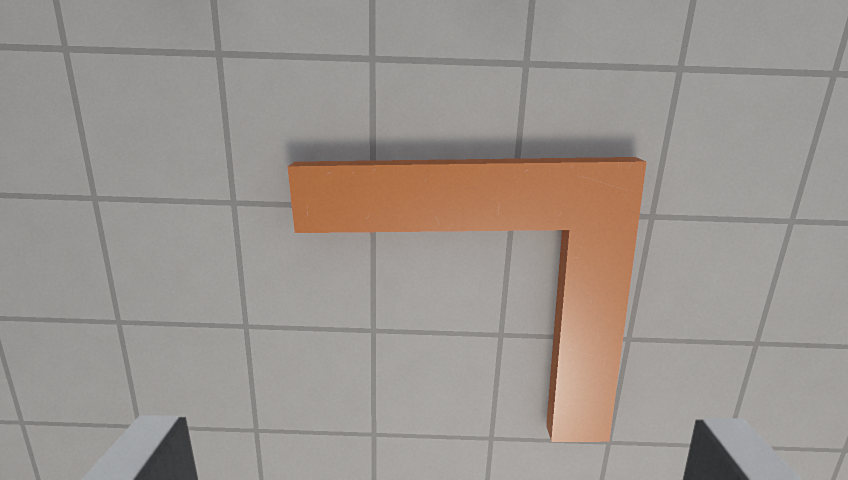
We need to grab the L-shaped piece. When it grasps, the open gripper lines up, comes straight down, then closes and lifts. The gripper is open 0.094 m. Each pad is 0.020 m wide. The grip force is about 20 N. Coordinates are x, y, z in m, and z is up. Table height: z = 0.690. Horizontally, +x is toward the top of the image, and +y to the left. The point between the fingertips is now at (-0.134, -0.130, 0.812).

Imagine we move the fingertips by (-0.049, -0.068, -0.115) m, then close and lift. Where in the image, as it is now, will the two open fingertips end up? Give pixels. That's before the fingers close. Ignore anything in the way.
(480, 354) and (692, 355)

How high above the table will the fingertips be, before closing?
0.007 m

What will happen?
It's held firmly, and lifts cleanly.

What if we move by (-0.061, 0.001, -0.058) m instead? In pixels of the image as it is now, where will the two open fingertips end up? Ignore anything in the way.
(294, 472) and (566, 473)

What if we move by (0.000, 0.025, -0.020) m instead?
(126, 393) and (534, 395)

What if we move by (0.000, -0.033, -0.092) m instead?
(395, 273) and (651, 273)
